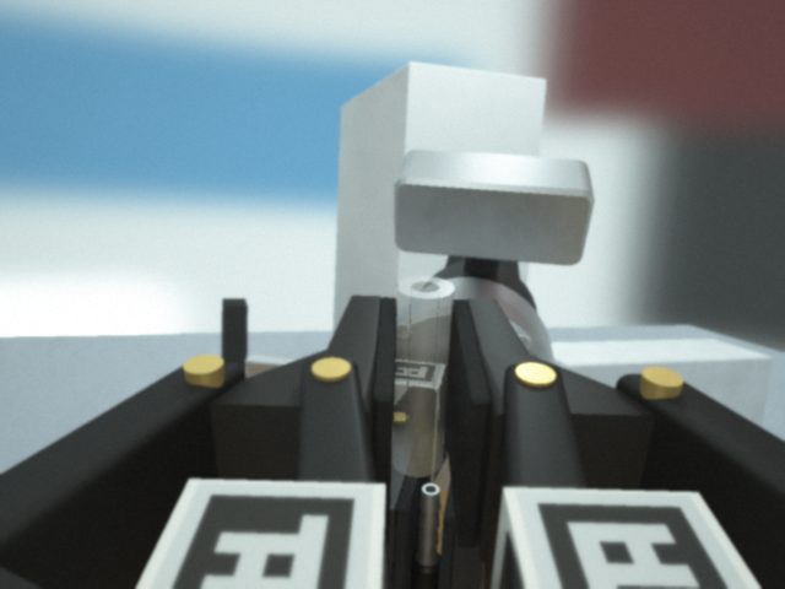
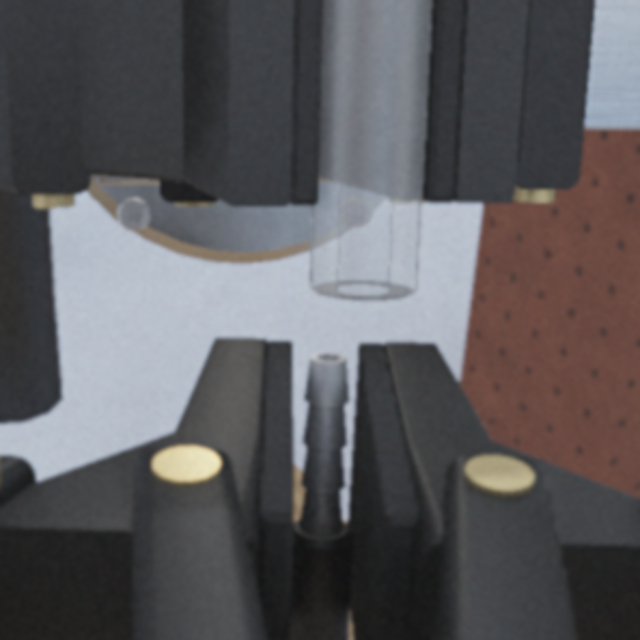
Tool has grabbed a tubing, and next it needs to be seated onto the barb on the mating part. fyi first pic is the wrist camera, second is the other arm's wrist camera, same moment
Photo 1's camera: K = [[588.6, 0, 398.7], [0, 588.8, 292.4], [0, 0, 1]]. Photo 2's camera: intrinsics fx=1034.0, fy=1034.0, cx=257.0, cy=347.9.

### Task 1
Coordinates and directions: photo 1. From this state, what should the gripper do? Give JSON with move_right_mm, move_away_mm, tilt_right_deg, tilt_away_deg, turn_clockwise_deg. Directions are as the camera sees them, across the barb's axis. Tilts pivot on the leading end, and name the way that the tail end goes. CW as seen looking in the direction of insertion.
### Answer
{"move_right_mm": 2.8, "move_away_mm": 0.0, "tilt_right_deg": -1, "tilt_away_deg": 2, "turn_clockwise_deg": 0}
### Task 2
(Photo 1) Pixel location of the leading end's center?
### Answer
(416, 461)
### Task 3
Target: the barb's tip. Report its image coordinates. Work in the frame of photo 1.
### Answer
(430, 489)
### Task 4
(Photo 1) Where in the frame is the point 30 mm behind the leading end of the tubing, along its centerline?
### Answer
(424, 312)
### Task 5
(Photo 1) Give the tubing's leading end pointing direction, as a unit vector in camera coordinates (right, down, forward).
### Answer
[-0.03, 0.92, 0.39]
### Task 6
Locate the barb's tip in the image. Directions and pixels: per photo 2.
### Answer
(328, 357)
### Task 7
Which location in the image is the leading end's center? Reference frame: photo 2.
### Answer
(363, 289)
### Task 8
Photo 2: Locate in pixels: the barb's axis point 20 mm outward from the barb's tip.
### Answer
(338, 127)
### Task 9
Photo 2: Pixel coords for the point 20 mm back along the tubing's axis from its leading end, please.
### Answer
(371, 51)
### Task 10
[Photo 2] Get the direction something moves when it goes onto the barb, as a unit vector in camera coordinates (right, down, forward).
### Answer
[-0.02, 0.95, 0.30]
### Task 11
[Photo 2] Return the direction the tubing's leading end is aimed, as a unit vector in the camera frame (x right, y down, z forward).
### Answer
[-0.01, 0.97, 0.26]
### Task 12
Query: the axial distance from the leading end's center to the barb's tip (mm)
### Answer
6.1 mm
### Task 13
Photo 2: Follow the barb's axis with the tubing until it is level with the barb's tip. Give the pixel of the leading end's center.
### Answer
(359, 356)
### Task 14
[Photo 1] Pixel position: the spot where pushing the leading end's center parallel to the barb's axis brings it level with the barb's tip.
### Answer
(415, 488)
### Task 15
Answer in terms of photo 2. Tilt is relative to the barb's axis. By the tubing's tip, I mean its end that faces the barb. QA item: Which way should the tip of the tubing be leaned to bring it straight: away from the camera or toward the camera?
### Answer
The tip should be leaned 2° away from the camera.
